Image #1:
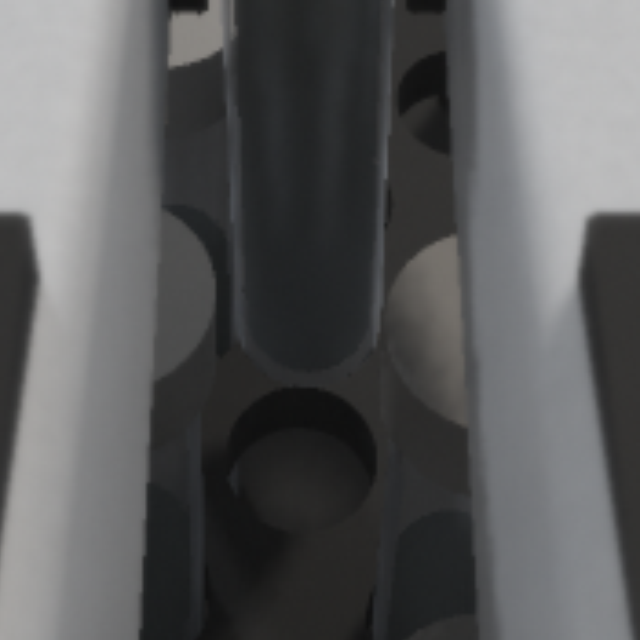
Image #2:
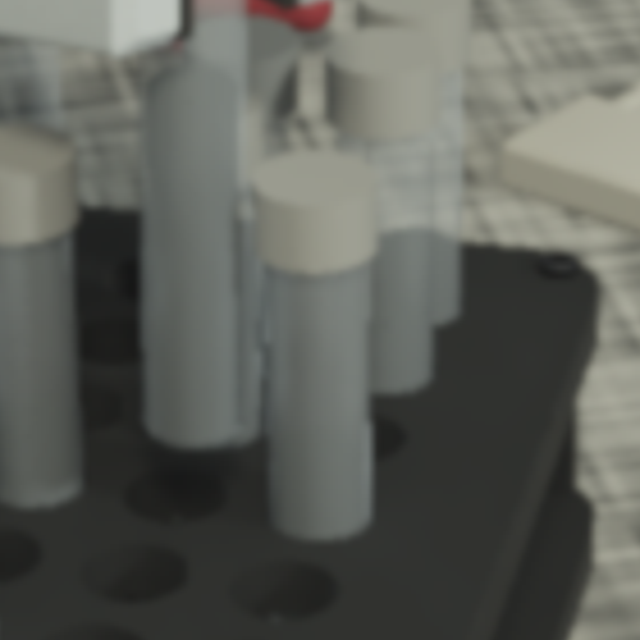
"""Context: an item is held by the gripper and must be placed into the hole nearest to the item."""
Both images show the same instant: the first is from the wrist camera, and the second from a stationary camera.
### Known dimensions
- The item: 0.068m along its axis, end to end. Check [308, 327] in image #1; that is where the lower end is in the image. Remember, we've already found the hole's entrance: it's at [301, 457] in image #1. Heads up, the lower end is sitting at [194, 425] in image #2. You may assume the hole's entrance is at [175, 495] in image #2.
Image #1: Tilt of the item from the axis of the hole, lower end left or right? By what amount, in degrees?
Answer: right, 1.4°
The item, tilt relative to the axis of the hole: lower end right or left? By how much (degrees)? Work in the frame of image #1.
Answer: right, 1.4°
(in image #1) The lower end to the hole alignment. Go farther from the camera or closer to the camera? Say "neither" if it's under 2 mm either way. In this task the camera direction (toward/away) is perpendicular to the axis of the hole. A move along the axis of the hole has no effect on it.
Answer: closer
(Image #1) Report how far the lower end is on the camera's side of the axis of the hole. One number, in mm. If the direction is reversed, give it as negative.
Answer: -4.3
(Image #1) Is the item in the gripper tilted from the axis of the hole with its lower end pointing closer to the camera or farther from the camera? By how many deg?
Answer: closer, 0.3°
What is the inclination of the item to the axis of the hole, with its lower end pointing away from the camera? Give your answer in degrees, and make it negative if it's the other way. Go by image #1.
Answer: -0.3
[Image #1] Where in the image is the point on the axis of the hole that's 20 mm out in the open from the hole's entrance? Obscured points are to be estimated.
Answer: [308, 308]
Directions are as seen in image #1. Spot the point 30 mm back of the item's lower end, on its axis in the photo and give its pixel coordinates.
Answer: [307, 59]
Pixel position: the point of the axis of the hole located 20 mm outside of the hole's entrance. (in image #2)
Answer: [169, 324]
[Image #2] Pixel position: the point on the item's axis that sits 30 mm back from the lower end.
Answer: [192, 155]
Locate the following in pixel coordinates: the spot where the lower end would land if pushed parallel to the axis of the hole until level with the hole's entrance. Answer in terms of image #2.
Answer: [197, 513]
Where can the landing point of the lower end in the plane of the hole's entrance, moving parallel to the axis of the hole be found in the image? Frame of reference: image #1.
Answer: [305, 401]
